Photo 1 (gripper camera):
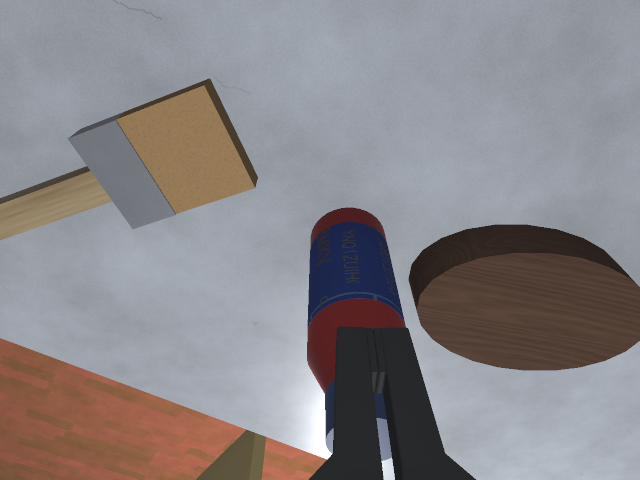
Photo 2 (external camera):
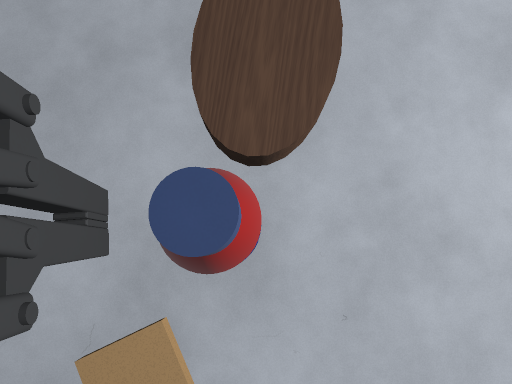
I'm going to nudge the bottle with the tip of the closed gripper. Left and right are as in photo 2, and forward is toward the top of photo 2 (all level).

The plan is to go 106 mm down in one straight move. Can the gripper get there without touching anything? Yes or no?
No
